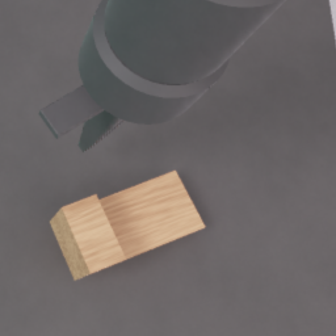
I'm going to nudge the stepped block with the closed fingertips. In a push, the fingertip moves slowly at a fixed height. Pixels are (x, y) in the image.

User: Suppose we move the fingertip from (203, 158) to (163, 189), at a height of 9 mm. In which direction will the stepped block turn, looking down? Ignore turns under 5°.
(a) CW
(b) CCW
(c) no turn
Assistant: c
